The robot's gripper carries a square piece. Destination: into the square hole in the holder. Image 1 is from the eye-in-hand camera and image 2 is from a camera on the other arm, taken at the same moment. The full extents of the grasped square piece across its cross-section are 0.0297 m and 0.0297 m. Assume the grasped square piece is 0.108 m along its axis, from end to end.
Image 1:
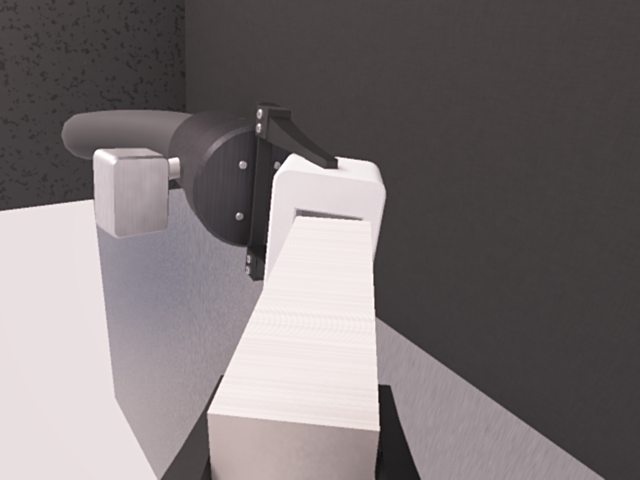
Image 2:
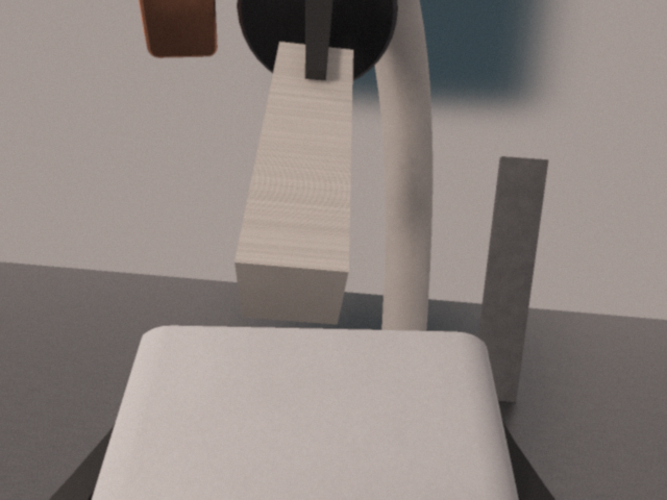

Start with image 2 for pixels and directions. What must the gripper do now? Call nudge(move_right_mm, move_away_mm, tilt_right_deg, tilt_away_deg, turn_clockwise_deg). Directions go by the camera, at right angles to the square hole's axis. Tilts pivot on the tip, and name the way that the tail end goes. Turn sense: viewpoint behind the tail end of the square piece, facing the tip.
nudge(7.2, -3.7, -1, 2, 5)
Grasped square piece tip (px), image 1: (331, 252)
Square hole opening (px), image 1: (324, 245)
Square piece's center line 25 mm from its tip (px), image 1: (326, 280)
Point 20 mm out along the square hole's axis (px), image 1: (322, 262)
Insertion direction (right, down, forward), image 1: [0.07, -0.35, 0.93]
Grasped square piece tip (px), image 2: (290, 296)
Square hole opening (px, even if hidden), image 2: (312, 381)
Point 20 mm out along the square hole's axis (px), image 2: (316, 310)
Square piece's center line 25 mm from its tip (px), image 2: (298, 228)
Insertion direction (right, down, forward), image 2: [-0.02, 0.78, -0.62]
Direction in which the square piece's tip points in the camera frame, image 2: [-0.04, 0.80, -0.60]
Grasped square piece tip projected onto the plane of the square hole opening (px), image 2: (282, 385)
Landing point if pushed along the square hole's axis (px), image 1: (333, 231)
